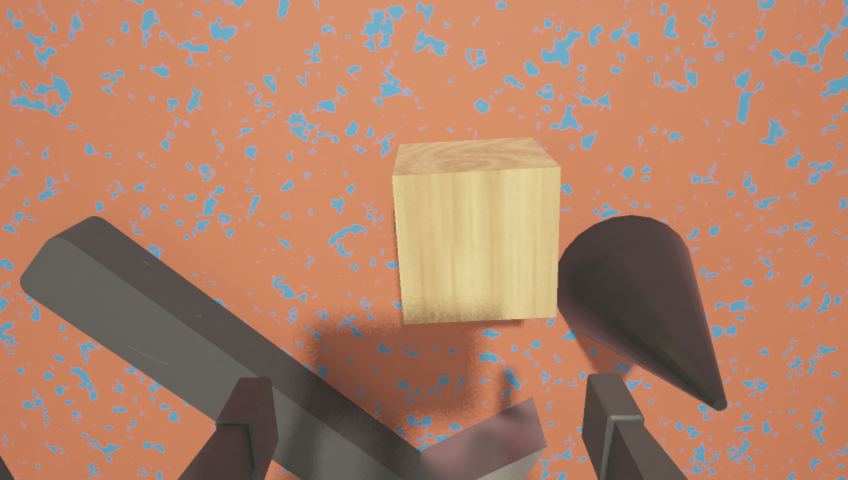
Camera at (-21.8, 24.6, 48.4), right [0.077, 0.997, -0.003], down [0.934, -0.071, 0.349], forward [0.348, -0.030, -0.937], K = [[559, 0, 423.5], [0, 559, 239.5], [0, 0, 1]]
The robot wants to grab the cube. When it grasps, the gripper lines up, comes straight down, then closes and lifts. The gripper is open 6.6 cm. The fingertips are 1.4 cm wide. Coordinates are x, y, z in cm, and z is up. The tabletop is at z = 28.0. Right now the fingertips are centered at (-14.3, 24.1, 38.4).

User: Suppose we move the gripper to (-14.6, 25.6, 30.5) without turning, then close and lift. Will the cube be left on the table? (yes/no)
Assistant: no

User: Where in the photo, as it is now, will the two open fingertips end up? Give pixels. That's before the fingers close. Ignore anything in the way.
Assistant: (376, 254) and (568, 251)

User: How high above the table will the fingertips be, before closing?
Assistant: 2.5 cm

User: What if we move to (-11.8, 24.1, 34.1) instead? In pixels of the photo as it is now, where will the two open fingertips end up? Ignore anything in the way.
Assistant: (325, 385) and (543, 383)

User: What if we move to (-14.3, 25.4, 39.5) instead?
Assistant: (327, 439) and (664, 435)

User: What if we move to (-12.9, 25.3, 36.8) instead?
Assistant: (349, 411) and (612, 408)

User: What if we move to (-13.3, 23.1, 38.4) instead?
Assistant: (238, 448) and (537, 445)

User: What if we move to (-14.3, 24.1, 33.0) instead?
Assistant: (320, 297) and (536, 294)

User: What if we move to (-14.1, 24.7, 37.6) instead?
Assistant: (313, 392) and (600, 388)

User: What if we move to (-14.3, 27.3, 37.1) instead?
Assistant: (425, 365) and (707, 361)
